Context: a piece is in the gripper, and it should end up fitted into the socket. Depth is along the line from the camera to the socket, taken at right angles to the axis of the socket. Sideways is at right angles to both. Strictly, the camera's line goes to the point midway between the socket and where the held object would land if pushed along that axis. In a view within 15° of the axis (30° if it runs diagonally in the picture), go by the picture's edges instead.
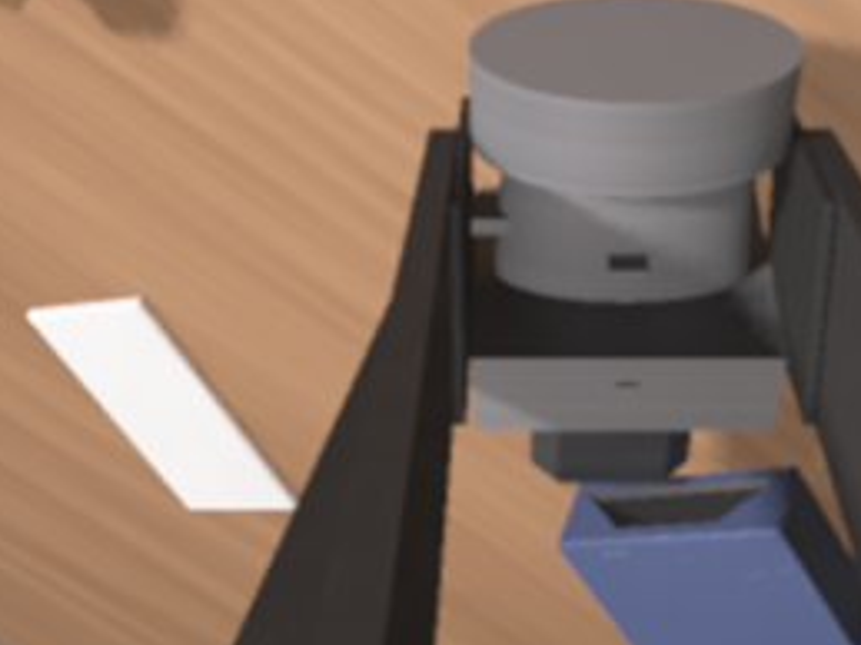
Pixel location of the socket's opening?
(671, 505)

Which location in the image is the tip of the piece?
(609, 474)

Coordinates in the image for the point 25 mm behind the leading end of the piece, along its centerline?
(618, 325)

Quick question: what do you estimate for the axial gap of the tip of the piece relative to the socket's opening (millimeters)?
6.3

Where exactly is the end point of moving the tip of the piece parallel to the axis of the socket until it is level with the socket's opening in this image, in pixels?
(634, 509)

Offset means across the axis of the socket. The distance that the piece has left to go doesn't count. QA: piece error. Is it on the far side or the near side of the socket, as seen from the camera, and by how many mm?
Far side, 3.2 mm

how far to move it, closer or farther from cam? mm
closer, 3.2 mm

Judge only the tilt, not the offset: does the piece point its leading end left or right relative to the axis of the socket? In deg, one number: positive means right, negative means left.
-23

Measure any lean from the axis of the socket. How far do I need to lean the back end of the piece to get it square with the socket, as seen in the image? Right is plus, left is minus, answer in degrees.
-23°

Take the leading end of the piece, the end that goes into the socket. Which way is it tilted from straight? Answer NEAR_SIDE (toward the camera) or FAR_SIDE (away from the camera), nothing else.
FAR_SIDE

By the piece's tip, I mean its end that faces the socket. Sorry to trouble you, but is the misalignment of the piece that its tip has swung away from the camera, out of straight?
Yes

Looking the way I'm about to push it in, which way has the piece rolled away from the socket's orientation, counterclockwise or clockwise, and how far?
Counterclockwise, 19°.

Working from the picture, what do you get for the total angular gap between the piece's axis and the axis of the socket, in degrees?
30
